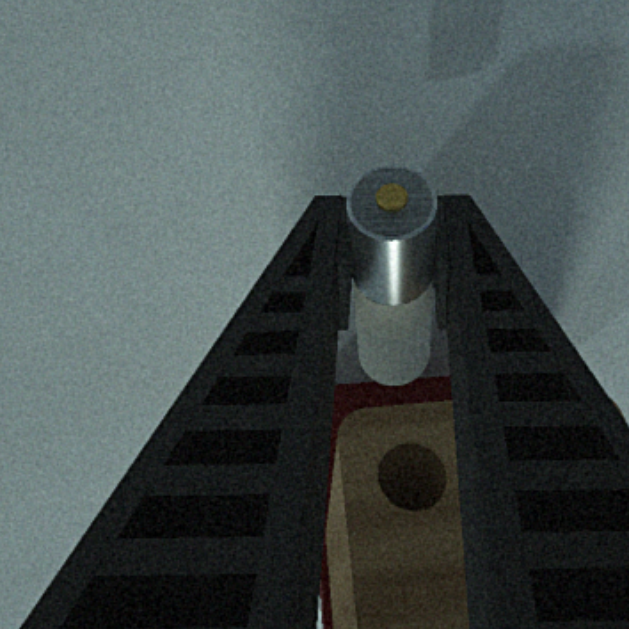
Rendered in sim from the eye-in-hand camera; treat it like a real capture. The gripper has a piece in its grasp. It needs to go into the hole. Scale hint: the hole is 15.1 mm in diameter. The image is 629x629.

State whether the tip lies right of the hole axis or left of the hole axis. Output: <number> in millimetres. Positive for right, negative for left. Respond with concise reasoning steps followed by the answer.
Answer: Tip at [394, 350], hole at [412, 474]
Gap along the axis ≈ 34.7 mm
Pushed straight in, it lands at [376, 457]
Its miss has a component of 38.3 px left
Scale that way ≈ 4.58 px/mm
Offset = 38.3 / 4.58 = 8.4 mm
Answer: -8.4

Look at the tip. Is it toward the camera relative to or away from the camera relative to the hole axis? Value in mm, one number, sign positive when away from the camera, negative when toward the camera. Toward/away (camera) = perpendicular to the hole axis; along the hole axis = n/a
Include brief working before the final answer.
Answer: Tip at [394, 350], hole at [412, 474]
Gap along the axis ≈ 34.7 mm
Pushed straight in, it lands at [376, 457]
Its miss has a component of 8.3 px away from the camera
Scale that way ≈ 4.39 px/mm
Offset = 8.3 / 4.39 = 1.9 mm
Answer: 1.9

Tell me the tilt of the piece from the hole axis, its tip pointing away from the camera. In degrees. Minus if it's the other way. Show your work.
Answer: Tip at [394, 350]
50 mm back along its center line: [391, 200]
If it were straight, that would be at [426, 149]
The difference has a component of 48.0 px toward the camera
At about 3.89 px/mm, that's 48.0 / 3.89 = 12.3 mm
Its tail end leans asin(12.3 / 50) = 14° that way, so its tip points away from the camera
Answer: 14

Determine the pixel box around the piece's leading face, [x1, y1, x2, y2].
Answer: [358, 317, 429, 386]

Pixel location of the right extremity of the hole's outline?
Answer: [446, 482]

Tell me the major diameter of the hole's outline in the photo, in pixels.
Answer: 71 px

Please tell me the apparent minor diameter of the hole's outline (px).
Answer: 65 px

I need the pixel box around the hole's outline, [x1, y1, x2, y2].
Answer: [378, 441, 446, 509]

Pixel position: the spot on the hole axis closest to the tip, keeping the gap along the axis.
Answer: [434, 367]
